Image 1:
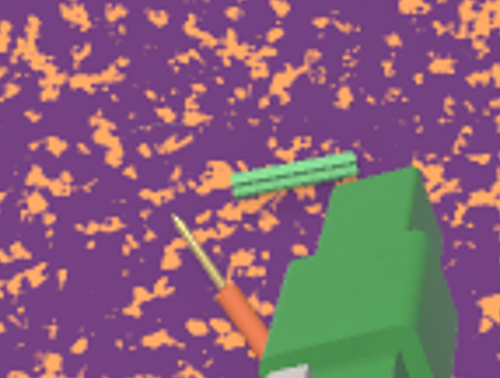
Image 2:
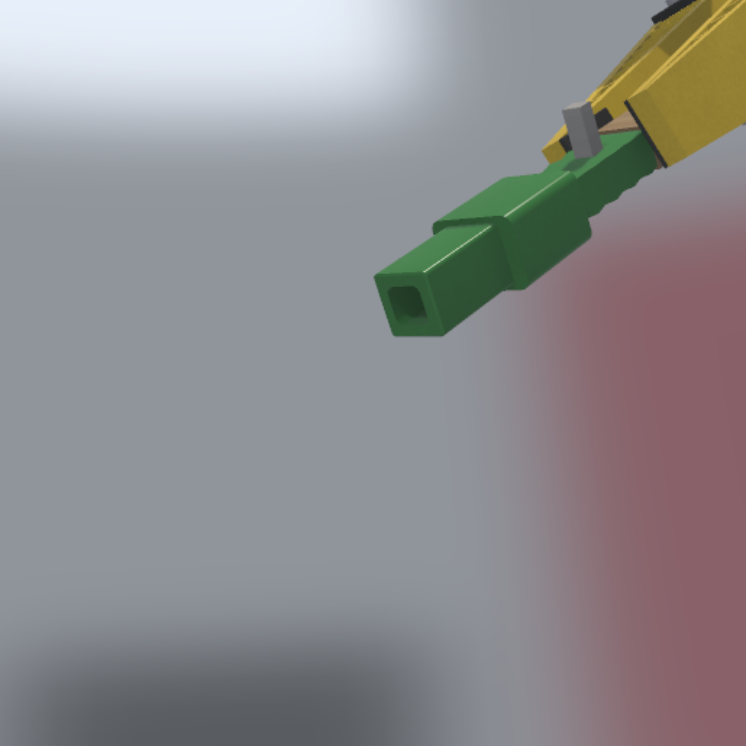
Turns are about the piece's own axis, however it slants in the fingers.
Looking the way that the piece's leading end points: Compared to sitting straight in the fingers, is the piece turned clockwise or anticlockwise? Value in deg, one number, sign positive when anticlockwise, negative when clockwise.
19
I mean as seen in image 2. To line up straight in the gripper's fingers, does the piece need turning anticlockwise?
Yes
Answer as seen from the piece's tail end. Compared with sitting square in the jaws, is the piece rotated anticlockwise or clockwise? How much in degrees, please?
19 degrees anticlockwise
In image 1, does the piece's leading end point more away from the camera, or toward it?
Away
